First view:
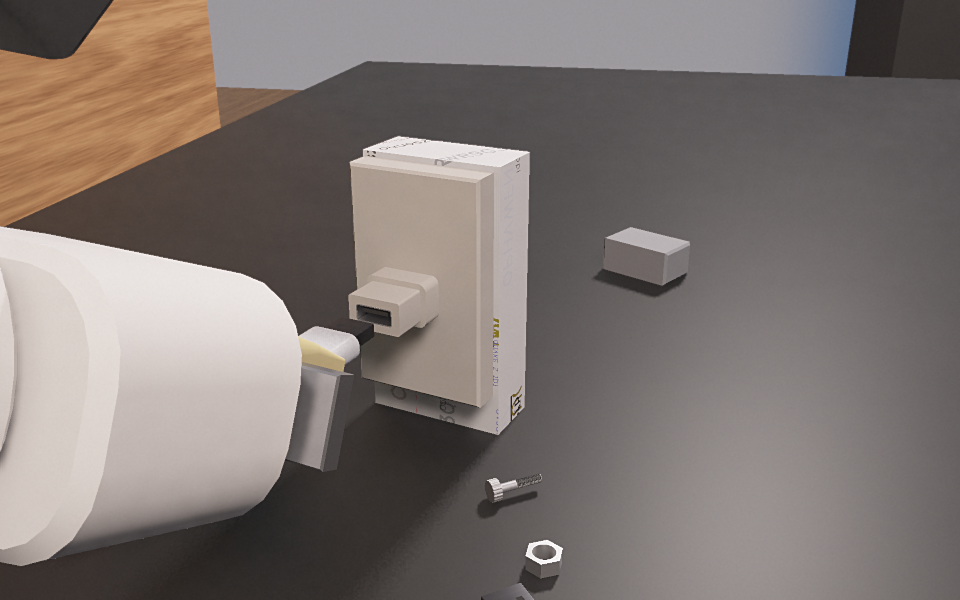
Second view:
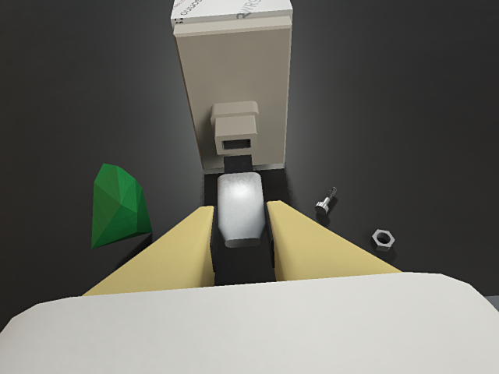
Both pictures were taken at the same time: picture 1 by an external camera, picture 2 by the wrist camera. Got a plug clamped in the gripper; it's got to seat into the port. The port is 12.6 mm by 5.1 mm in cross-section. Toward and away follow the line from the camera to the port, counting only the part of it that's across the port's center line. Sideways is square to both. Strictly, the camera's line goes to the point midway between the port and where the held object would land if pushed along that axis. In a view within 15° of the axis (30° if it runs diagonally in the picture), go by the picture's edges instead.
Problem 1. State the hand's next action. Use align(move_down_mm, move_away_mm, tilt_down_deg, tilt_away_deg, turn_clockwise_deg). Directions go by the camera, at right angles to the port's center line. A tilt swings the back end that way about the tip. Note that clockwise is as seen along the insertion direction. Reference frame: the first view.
align(-0.2, 0.2, 0, 0, 0)
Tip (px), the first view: (358, 326)
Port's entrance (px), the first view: (373, 315)
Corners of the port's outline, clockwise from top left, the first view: (356, 304), (390, 311), (391, 326), (357, 319)
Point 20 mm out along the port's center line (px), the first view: (337, 339)
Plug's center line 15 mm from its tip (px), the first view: (329, 345)
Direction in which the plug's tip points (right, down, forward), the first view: [0.45, -0.35, 0.82]
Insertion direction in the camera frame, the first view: [0.46, -0.34, 0.82]
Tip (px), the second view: (237, 158)
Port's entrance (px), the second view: (236, 144)
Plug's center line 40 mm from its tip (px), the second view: (242, 237)
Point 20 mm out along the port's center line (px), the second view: (238, 176)
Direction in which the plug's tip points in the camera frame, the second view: [-0.05, -0.76, 0.65]
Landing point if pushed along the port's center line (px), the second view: (237, 144)
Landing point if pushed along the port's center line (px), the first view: (374, 315)
